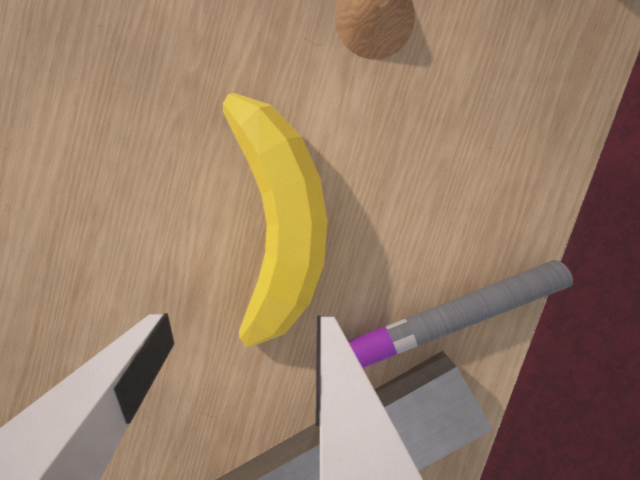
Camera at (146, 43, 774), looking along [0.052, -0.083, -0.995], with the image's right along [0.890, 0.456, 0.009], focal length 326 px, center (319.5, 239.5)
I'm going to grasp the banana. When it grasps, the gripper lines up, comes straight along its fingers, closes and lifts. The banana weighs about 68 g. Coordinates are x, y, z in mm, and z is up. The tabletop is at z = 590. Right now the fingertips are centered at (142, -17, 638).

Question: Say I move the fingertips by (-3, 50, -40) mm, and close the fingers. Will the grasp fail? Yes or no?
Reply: No
